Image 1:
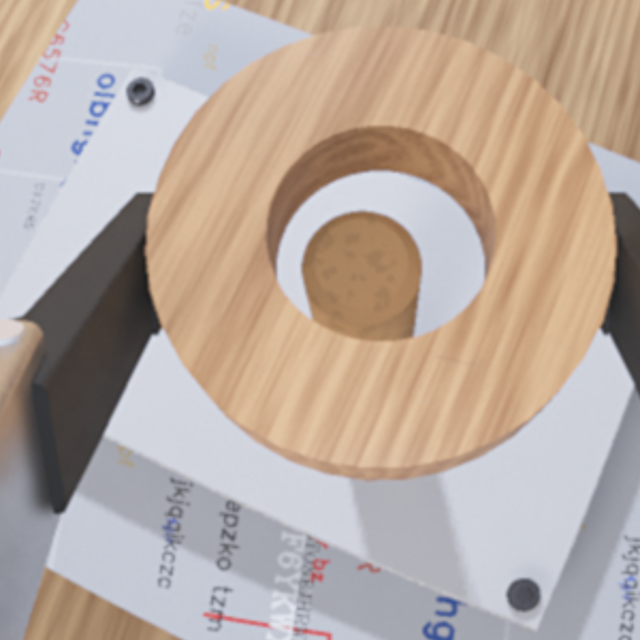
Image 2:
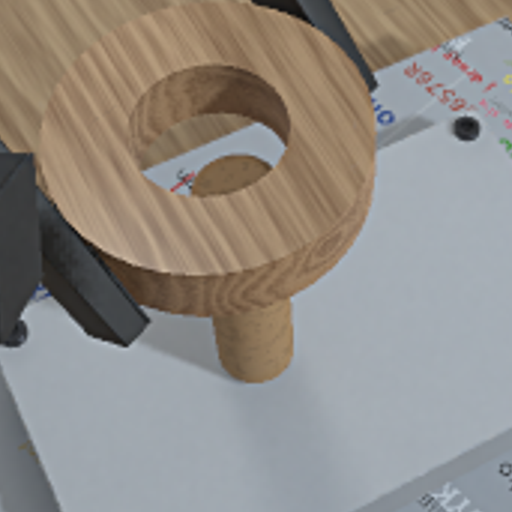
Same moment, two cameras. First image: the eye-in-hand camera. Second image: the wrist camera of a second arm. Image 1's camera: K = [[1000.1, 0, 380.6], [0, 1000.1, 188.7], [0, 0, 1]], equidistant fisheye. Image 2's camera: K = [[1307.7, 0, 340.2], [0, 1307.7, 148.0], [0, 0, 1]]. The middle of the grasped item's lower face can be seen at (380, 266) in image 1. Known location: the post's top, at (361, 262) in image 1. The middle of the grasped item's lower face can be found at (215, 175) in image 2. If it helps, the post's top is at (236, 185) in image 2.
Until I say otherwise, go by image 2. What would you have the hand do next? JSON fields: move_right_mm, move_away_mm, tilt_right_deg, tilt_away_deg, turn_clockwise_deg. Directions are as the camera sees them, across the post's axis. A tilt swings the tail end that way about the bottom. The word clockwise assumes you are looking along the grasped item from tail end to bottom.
{"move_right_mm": 3.4, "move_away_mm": 0.2, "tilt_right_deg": 0, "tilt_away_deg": 0, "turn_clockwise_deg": 0}
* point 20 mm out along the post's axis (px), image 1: (358, 207)
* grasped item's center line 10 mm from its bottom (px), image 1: (381, 240)
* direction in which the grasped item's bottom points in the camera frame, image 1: [0.00, 0.39, 0.92]
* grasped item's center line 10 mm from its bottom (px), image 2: (210, 142)
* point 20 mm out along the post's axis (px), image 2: (228, 119)
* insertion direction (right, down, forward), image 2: [0.00, 0.57, 0.82]
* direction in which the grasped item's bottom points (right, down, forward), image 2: [0.00, 0.57, 0.82]
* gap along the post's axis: 0.45 cm
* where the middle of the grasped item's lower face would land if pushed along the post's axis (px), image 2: (217, 189)
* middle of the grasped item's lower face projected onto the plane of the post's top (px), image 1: (380, 277)

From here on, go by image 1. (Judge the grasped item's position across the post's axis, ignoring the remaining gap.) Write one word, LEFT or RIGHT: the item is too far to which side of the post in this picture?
RIGHT

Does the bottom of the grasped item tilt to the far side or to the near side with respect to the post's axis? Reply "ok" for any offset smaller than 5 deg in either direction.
ok

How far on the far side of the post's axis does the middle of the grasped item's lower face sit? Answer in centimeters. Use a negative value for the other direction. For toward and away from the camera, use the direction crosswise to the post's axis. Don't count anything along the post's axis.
-0.22

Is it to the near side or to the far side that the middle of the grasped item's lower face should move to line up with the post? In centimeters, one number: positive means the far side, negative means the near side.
0.22
